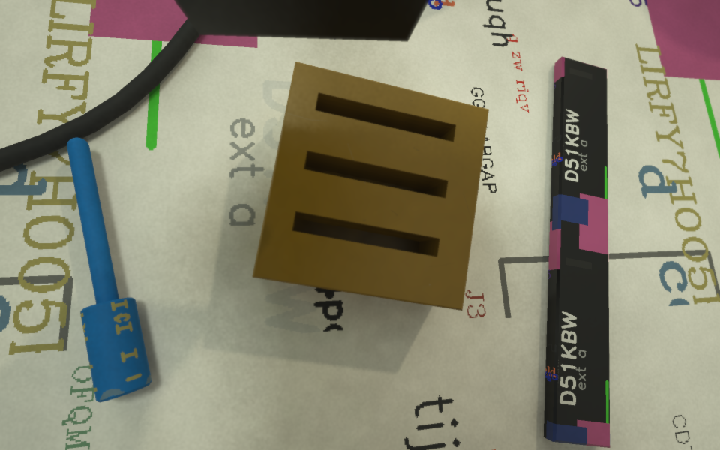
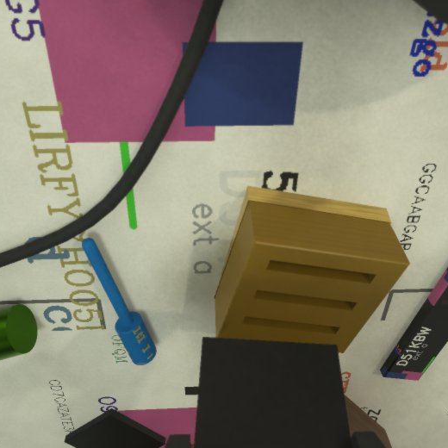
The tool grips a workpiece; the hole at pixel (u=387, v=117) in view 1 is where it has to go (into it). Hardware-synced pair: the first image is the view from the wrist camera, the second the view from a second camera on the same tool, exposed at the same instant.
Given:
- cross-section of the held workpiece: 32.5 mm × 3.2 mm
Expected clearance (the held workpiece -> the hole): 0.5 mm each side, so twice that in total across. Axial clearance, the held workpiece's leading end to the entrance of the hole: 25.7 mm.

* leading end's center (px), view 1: (306, 28)
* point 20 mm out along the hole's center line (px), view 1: (414, 76)
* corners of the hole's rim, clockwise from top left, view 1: (318, 92), (456, 125), (453, 142), (315, 110)
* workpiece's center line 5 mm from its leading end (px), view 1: (304, 12)
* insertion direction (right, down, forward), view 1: [-0.17, 0.09, 0.98]
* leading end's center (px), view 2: (268, 343)
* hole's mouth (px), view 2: (321, 272)
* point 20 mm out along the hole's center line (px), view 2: (338, 331)
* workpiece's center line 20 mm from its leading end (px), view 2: (271, 434)
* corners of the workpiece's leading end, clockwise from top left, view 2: (202, 336), (337, 344), (334, 350), (202, 341)
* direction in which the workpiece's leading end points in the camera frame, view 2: [0.05, -0.73, 0.68]
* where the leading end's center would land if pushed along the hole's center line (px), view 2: (258, 263)
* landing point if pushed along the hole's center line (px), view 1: (303, 97)

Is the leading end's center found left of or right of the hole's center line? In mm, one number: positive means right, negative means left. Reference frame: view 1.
-19.6

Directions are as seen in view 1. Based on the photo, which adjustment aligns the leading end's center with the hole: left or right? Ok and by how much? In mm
right, 19.6 mm

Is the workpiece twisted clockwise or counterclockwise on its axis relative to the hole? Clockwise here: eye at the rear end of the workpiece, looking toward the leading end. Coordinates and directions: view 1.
counterclockwise

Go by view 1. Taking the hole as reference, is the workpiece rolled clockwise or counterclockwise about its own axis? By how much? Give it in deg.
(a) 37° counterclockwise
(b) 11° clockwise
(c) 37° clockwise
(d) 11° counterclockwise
d

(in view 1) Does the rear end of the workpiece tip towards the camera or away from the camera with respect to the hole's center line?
towards

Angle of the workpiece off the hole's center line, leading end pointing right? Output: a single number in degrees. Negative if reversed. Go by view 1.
+1

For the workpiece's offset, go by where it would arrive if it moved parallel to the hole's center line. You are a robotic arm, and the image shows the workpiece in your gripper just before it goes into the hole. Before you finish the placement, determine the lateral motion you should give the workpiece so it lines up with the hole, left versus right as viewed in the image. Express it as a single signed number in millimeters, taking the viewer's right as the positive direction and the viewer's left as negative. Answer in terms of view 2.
+17.7 mm

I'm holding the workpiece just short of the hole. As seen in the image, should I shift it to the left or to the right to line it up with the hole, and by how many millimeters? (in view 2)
To the right, 17.7 mm

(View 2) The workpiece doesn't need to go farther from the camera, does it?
Yes, it does.

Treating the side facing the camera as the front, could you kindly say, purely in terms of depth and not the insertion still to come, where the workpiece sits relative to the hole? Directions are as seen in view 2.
In front of it
